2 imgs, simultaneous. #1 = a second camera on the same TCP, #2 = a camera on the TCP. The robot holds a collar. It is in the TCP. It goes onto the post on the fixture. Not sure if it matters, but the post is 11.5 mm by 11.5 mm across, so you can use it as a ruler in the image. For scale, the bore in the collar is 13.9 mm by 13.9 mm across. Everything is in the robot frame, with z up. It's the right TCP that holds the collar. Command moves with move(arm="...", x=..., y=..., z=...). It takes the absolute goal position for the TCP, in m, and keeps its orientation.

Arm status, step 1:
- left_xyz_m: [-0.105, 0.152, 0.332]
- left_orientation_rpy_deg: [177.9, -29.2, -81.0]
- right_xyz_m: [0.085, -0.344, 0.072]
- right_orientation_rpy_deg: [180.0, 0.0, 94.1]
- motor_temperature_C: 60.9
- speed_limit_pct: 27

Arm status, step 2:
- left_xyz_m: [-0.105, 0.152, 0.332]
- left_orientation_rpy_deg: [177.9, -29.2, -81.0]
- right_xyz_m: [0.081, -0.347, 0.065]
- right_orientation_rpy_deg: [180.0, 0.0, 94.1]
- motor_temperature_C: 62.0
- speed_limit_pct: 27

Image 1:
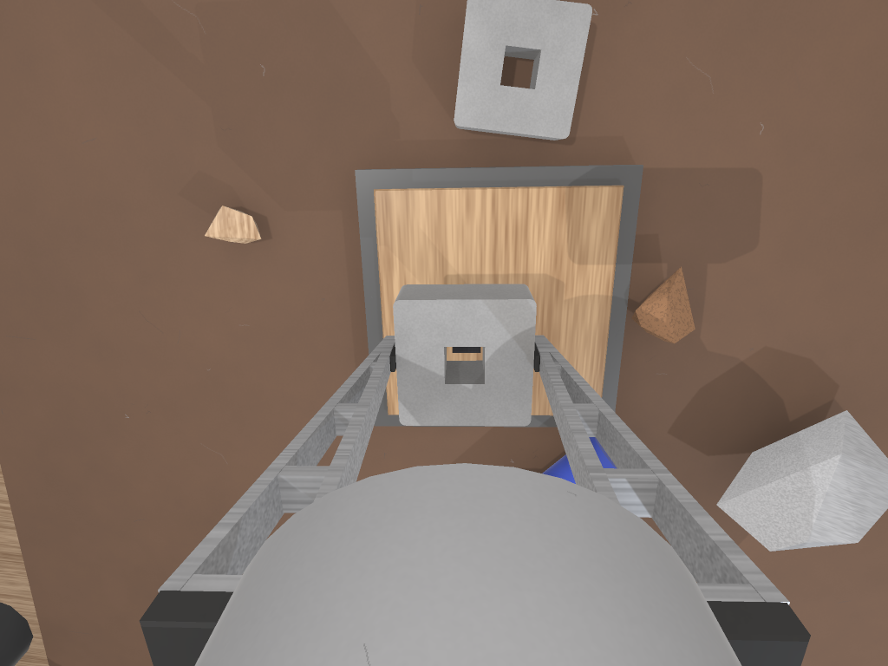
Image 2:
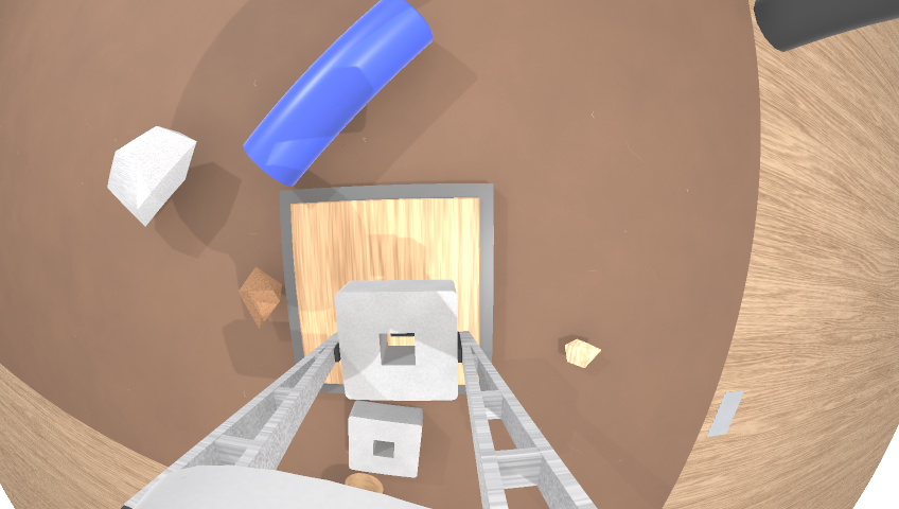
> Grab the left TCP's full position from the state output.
[-0.105, 0.152, 0.332]
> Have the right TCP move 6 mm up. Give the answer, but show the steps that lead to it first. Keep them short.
Now at [0.081, -0.347, 0.065]
Move by [0.000, 0.000, 0.006]
x: 0.081 + 0.000 = 0.081
y: -0.347 + 0.000 = -0.347
z: 0.065 + 0.006 = 0.071
Answer: move(arm="right", x=0.081, y=-0.347, z=0.071)
